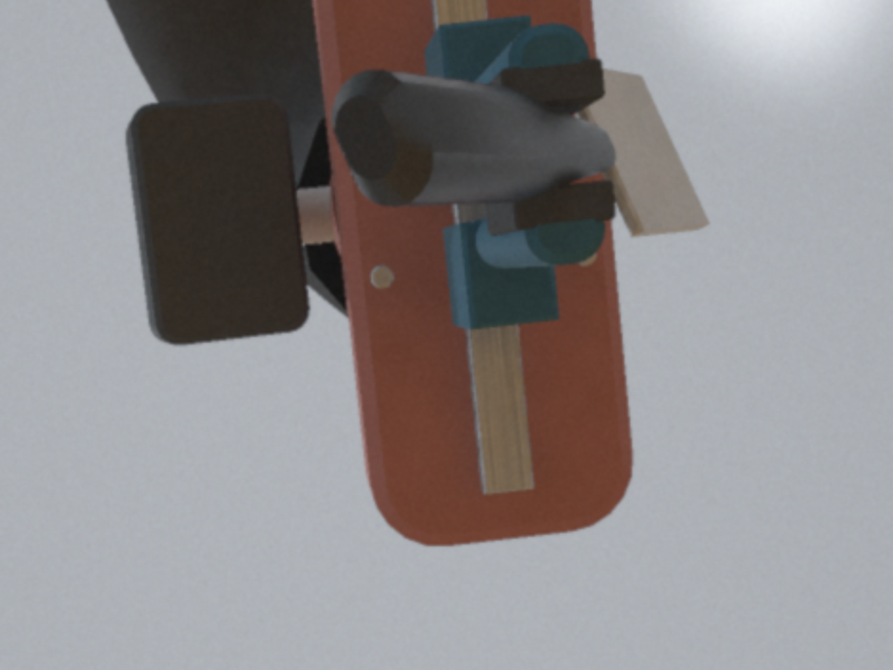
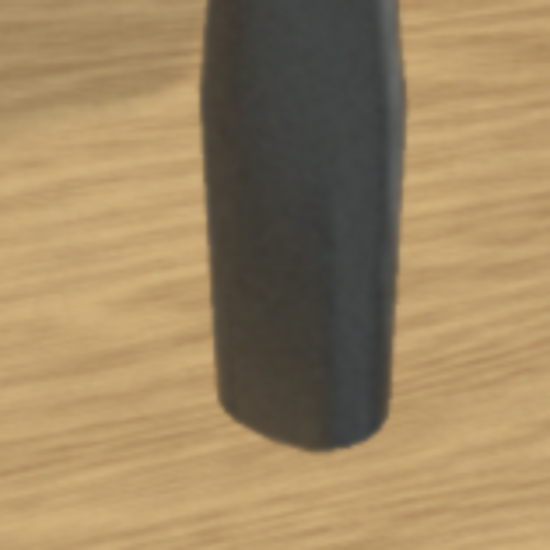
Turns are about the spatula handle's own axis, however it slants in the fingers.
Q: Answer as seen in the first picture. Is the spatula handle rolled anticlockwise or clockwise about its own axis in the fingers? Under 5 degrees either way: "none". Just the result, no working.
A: Anticlockwise
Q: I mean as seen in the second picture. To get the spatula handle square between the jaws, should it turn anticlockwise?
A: Yes
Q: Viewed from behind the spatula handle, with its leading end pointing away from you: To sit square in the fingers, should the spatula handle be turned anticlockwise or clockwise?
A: Anticlockwise
